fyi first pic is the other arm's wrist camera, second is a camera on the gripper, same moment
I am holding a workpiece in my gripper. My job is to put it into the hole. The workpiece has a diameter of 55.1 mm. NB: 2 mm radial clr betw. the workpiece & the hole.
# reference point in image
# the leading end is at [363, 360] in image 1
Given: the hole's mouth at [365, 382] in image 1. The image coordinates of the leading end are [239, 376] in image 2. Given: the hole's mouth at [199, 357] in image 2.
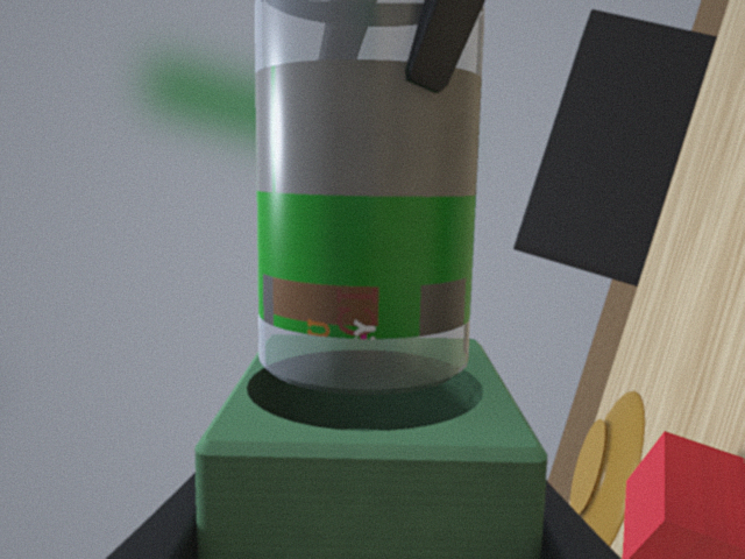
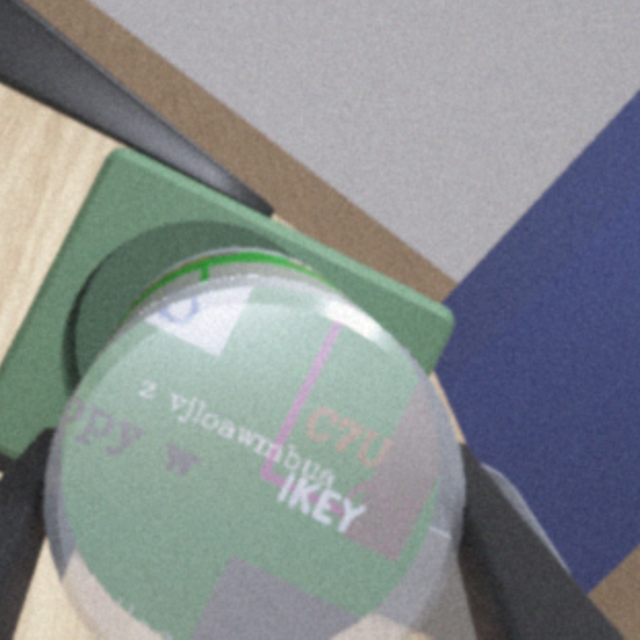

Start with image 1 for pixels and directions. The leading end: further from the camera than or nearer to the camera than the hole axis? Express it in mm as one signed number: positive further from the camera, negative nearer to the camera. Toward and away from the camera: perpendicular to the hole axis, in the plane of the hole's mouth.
9.3
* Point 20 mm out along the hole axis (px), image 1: [366, 305]
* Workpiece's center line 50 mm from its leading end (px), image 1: [367, 171]
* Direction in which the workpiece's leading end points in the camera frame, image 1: [-0.02, 0.99, 0.17]
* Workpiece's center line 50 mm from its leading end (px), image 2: [247, 430]
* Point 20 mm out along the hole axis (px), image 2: [198, 374]
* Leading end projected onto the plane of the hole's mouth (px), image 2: [239, 374]
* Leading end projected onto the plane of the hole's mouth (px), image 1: [363, 371]
